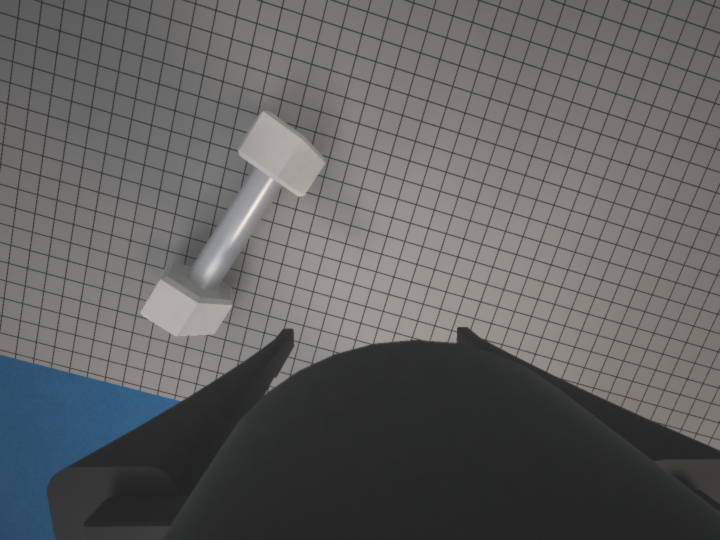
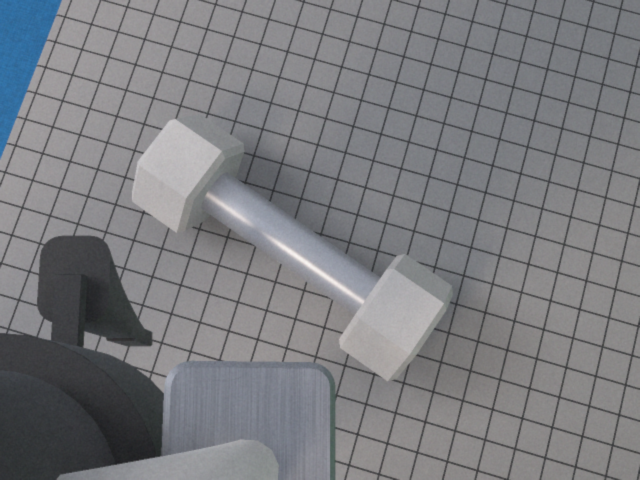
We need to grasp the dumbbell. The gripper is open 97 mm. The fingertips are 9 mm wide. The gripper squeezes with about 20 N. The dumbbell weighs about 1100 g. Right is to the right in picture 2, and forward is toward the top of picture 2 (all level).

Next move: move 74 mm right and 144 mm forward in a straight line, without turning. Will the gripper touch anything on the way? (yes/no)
no
